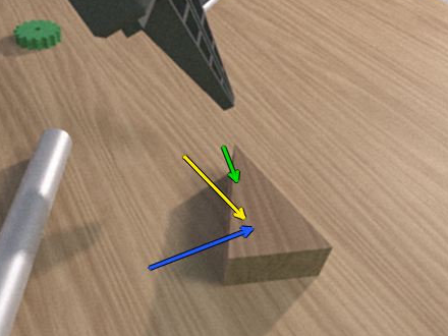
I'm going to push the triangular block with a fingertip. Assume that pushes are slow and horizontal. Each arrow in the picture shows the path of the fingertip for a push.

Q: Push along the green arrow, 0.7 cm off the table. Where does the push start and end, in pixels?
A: From (223, 147) to (236, 180)

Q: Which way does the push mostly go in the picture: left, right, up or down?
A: down

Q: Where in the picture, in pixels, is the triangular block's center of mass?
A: (258, 225)

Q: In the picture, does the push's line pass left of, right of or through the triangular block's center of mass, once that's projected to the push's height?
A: Through it

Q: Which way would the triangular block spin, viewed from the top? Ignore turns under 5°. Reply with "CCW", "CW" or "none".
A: none
